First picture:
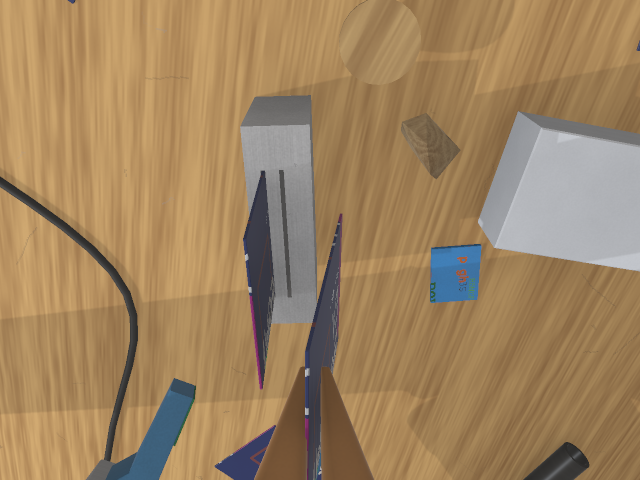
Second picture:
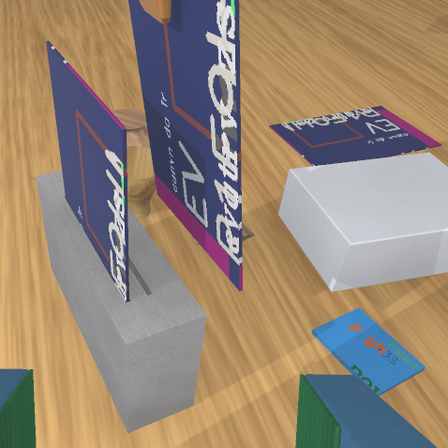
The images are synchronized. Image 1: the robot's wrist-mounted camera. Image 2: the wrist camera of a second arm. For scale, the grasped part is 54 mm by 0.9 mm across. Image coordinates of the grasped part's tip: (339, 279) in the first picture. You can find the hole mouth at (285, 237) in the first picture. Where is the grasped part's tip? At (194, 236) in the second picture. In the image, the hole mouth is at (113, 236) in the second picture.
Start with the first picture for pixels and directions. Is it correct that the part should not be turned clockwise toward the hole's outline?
Yes
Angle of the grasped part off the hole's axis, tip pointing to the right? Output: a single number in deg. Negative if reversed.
7
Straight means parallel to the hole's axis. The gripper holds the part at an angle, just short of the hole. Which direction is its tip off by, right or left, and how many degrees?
Right, 7 degrees
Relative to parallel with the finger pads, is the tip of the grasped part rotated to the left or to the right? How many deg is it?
7° right
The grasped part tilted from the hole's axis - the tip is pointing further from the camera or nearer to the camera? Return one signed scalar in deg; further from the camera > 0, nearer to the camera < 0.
5
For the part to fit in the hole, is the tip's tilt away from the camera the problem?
Yes
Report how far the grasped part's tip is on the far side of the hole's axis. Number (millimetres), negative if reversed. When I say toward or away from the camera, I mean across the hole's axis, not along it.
15
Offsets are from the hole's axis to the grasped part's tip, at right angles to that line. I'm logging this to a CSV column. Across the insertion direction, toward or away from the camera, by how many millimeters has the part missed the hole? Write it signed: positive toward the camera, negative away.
-15
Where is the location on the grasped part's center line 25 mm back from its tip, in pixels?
(332, 312)
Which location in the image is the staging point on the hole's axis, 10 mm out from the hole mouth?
(284, 250)
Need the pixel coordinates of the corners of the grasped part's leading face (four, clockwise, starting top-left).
(340, 216), (342, 216), (338, 335), (336, 335)
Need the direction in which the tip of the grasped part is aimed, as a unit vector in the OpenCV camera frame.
[0.12, -0.39, 0.91]
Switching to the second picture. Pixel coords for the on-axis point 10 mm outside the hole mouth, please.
(112, 211)
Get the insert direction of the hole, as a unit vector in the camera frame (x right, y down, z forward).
[-0.01, 0.72, 0.69]
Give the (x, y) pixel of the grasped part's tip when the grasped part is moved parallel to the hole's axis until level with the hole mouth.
(193, 250)
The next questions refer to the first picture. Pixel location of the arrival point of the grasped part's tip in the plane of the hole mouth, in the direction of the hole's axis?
(338, 271)
